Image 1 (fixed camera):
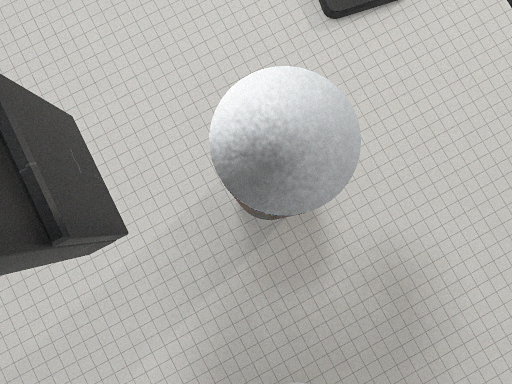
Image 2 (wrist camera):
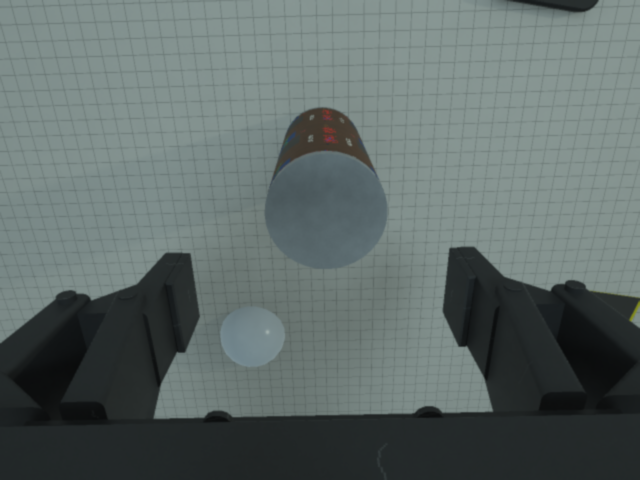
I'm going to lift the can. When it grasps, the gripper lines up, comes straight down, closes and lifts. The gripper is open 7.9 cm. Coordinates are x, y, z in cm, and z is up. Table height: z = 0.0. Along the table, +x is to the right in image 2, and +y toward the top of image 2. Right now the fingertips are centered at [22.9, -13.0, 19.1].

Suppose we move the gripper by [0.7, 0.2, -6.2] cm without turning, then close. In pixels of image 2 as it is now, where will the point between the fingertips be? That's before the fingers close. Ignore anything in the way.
[334, 209]

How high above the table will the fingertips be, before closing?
12.9 cm

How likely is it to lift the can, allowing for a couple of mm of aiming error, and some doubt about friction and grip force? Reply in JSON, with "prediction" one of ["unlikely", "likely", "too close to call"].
{"prediction": "likely"}
